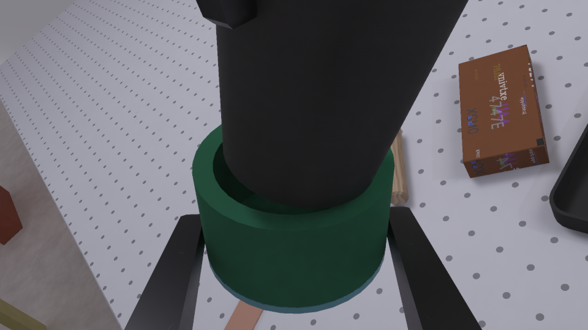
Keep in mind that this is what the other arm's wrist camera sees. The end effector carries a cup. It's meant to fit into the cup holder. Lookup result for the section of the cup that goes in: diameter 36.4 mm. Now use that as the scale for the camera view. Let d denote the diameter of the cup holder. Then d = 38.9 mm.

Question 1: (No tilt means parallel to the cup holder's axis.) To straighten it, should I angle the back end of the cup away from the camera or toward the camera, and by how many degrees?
Away from the camera, 3 degrees

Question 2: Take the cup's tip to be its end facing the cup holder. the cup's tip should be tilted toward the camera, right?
yes

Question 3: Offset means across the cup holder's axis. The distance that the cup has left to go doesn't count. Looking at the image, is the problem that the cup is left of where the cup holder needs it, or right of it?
It's right of it.

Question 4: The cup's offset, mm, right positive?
2 mm

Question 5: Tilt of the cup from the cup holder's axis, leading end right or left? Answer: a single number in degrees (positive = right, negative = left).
-10

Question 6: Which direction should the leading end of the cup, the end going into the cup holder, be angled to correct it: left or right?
right

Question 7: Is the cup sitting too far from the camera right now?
No

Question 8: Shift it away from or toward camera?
Away

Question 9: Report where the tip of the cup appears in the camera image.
(300, 151)

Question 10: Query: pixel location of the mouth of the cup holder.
(293, 158)

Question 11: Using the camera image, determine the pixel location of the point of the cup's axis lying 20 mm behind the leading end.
(315, 82)

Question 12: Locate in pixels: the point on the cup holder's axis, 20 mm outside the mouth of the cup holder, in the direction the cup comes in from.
(290, 88)

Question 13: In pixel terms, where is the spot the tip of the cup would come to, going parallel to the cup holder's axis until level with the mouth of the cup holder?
(300, 163)
